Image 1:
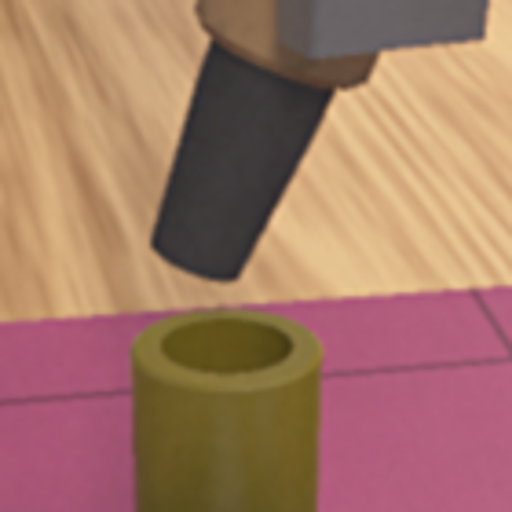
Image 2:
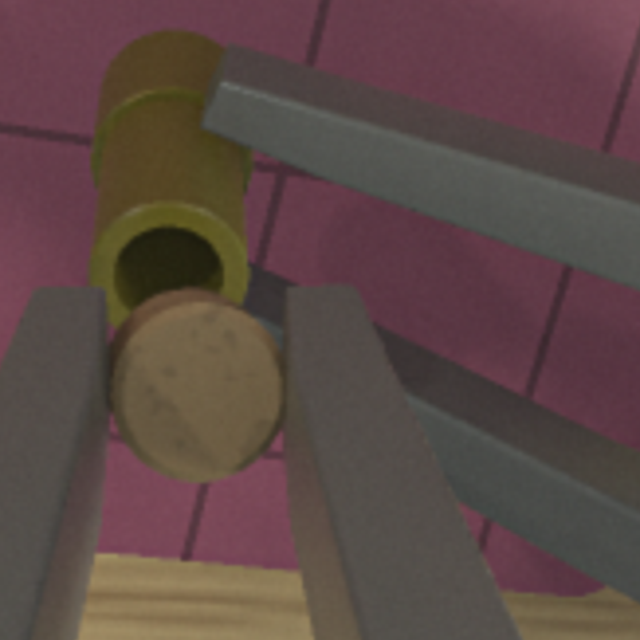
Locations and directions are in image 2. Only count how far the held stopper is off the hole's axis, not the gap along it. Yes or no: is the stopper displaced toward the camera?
No

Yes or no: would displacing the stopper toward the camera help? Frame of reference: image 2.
Yes

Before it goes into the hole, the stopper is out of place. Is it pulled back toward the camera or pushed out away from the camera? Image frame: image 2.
Pushed out

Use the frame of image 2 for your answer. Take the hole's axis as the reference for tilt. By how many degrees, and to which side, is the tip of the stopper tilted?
6° to the left

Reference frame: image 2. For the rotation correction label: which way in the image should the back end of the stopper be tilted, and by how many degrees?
Left, 6°

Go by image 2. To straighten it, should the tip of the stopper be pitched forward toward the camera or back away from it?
The tip should be pitched forward toward the camera.

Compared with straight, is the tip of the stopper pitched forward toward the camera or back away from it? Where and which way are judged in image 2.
The tip is pitched back away from the camera.
